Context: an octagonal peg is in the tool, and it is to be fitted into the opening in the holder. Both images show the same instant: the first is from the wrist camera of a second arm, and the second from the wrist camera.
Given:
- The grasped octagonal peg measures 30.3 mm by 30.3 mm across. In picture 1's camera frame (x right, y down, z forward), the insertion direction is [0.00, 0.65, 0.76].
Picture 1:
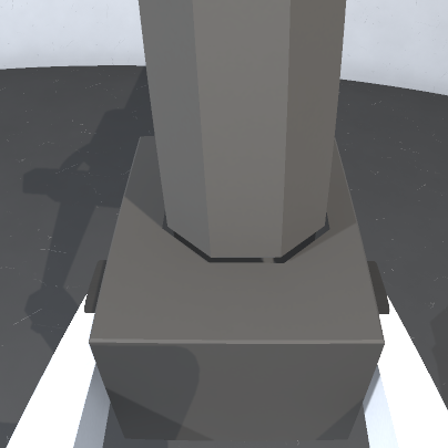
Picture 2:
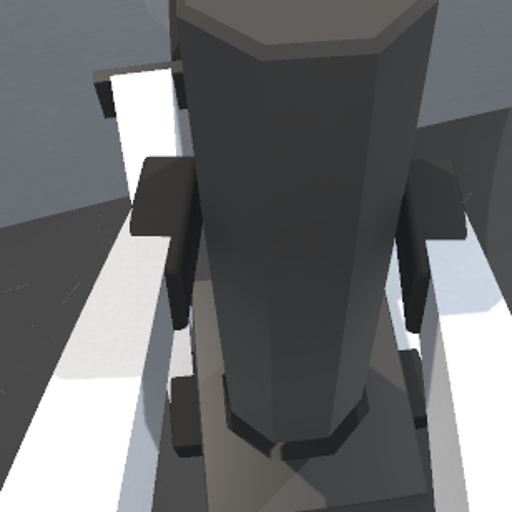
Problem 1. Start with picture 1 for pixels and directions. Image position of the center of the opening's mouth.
(245, 206)
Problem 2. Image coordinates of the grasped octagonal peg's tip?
(246, 210)
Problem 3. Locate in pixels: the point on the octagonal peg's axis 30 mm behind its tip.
(244, 73)
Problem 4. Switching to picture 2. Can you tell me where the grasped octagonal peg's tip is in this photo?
(293, 382)
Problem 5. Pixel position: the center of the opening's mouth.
(294, 393)
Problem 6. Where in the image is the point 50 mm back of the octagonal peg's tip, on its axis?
(296, 268)
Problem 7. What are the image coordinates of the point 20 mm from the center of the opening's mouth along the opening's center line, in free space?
(293, 355)
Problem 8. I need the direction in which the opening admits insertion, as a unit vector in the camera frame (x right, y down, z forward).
[0.03, 0.60, 0.80]
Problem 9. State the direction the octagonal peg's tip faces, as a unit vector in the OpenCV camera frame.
[0.00, 0.60, 0.80]
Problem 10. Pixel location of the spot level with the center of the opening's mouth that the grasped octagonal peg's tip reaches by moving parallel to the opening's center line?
(293, 384)
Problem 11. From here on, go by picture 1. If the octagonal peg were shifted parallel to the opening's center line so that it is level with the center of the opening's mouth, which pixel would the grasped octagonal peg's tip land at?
(246, 213)
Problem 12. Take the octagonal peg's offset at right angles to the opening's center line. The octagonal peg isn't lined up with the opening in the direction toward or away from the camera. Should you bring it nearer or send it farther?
Farther
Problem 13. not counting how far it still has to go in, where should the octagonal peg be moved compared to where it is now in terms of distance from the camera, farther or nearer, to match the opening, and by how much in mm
farther, 2.4 mm
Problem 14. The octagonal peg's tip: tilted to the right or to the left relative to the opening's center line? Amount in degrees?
Right, 1°
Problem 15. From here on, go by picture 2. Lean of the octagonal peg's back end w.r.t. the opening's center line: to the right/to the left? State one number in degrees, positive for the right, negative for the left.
+1
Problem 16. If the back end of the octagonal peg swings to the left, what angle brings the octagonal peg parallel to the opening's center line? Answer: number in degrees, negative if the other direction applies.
+1
